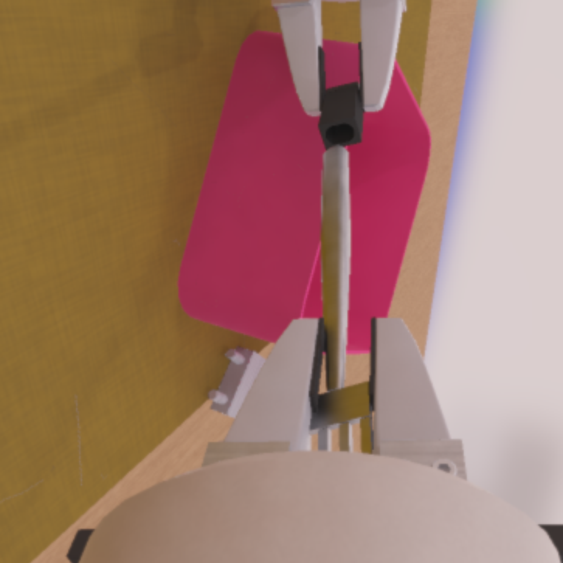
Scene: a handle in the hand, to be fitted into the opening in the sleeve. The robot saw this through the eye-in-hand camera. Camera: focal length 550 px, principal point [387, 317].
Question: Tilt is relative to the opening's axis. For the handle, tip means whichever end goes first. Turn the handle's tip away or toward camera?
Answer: away
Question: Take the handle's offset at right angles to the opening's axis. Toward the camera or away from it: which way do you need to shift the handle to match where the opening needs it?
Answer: Toward
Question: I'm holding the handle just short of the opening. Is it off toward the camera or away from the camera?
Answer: It's off away from the camera.
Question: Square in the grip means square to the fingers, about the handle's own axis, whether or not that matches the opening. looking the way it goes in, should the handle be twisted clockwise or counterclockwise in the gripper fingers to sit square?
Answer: clockwise
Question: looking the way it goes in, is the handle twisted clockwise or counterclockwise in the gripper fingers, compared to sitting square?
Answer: counterclockwise
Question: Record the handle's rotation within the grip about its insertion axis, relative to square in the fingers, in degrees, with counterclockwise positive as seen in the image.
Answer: +19°
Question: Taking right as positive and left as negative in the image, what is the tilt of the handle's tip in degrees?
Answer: -5°
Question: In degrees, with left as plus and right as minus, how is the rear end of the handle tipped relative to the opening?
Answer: -5°
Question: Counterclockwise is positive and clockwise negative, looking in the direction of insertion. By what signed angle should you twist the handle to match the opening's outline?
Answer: -7°
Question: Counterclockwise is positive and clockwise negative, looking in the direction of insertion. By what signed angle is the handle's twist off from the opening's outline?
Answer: +7°
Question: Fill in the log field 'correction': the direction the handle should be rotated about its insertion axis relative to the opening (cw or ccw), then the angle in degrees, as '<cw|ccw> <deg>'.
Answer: cw 7
